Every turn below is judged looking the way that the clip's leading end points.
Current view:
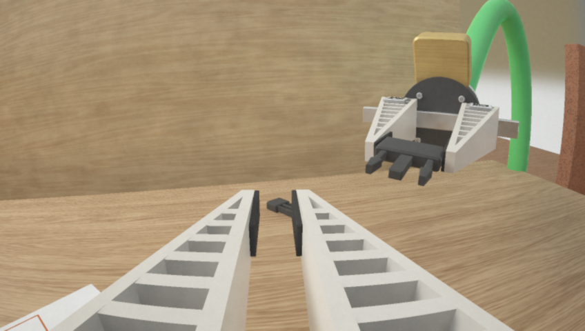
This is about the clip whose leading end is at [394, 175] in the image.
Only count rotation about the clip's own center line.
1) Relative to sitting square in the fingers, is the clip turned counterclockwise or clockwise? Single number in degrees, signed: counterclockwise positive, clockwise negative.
4
